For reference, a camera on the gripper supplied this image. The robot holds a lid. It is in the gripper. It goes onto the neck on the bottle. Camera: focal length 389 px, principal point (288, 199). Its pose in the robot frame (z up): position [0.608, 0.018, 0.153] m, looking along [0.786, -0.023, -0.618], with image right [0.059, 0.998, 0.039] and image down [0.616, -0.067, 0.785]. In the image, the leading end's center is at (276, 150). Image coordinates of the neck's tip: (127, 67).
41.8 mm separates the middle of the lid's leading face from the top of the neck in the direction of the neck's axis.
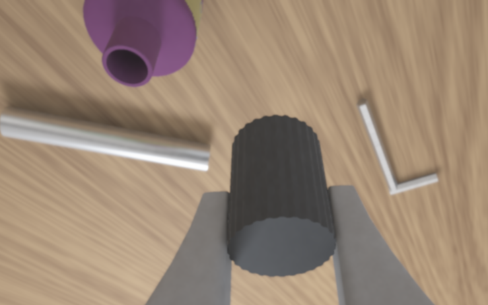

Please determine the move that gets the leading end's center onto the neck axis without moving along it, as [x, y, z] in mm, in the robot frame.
[1.8, -44.6, 0.0]
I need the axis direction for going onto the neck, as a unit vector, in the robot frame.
[0.00, 0.00, -1.00]
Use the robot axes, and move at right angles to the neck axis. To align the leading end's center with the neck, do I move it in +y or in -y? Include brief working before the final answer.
Move right ≈ -40.6 mm, along [0.38, 0.93, 0.00]
Move away from the camera ≈ 18.6 mm, along [0.93, -0.38, 0.00]
y: -40.6 × 0.93 + 18.6 × -0.38 = -44.8 mm
Answer: -y
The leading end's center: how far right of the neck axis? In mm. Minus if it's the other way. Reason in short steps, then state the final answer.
Leading end at (276, 150), neck at (127, 67)
Gap along the axis ≈ 41.8 mm
Pushed straight on, it lands at (273, 50)
Its miss has a component of 141.2 px right
Scale that way ≈ 3.48 px/mm
Offset = 141.2 / 3.48 = 40.6 mm
Answer: +40.6
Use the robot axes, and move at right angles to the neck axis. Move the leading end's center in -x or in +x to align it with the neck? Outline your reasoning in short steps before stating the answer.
Move right ≈ -40.6 mm, along [0.38, 0.93, 0.00]
Move away from the camera ≈ 18.6 mm, along [0.93, -0.38, 0.00]
x: -40.6 × 0.38 + 18.6 × 0.93 = 1.9 mm
Answer: +x
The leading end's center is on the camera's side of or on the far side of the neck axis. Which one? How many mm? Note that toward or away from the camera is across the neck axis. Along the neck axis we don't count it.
camera's side, 18.6 mm
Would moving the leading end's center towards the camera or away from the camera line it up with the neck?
away
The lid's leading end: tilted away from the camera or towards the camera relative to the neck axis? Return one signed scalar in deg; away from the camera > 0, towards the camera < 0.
+2
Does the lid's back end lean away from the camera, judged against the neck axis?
no
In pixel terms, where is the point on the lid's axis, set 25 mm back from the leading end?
(281, 240)
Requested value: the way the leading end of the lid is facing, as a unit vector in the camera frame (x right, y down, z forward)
[-0.06, -0.76, 0.64]
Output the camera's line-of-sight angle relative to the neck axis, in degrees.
37°
